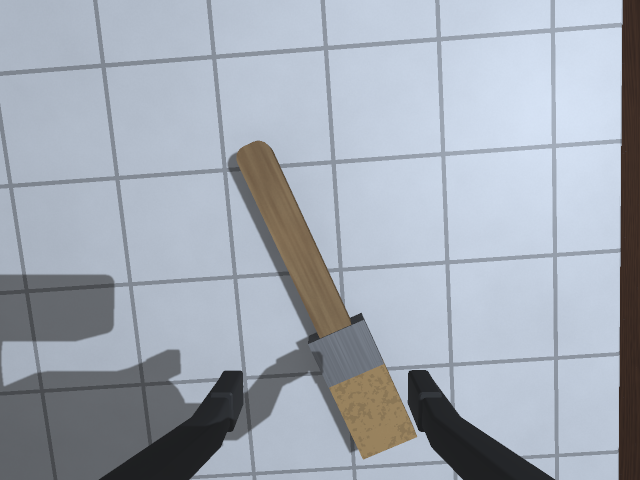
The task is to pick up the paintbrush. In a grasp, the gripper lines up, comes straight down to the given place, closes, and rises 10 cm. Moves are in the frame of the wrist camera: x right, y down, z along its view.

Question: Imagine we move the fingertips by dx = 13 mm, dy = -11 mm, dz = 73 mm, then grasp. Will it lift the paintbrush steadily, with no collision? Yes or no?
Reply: Yes

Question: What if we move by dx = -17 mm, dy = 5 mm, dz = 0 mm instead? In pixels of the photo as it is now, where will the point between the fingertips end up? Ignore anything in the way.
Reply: (278, 401)

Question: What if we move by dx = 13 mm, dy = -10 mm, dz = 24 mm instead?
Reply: (356, 342)

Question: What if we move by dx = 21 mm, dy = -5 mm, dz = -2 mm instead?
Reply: (384, 375)

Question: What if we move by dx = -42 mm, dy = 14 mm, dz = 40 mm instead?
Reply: (231, 386)
